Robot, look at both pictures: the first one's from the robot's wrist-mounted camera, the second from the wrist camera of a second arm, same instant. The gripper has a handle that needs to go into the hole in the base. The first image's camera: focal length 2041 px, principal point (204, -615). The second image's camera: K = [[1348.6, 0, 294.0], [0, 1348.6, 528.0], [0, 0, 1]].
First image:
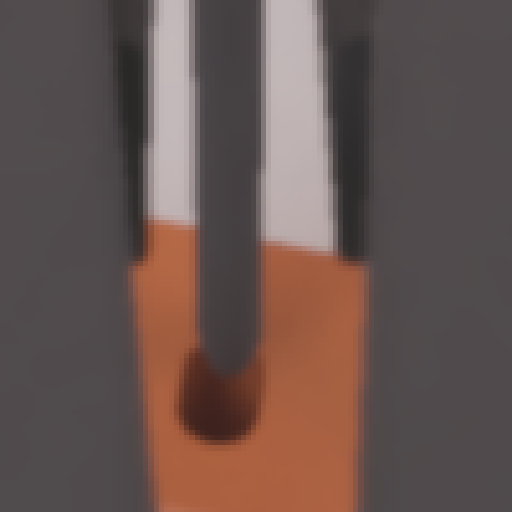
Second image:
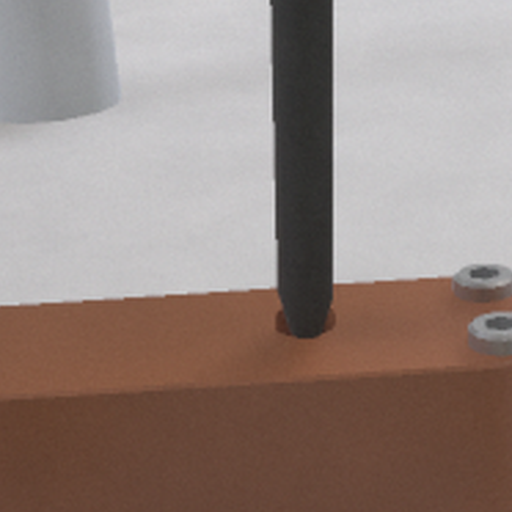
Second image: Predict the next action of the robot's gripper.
Tilt the handle's back end 3.0° left, pivoting on its leading end. Turn it 11.5° clockwise, as seen from its back end. Move the handle 3.5 mm away from the camera. Then push it straight in.
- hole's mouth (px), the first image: (221, 390)
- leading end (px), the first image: (229, 349)
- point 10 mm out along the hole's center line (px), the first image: (227, 302)
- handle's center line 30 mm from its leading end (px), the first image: (227, 68)
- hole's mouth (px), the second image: (305, 319)
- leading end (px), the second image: (305, 330)
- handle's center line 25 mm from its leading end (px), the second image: (302, 89)
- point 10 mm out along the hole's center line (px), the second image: (299, 230)
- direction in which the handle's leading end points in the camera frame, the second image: [0.02, 0.86, 0.51]
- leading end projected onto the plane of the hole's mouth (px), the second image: (305, 332)
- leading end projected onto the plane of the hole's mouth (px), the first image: (229, 351)
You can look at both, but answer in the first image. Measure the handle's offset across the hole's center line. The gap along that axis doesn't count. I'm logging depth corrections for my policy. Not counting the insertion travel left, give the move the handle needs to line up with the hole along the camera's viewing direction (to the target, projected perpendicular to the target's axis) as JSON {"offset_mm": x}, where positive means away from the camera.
{"offset_mm": -3.4}
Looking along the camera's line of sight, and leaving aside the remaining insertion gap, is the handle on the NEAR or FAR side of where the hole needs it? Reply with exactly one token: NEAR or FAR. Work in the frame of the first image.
FAR
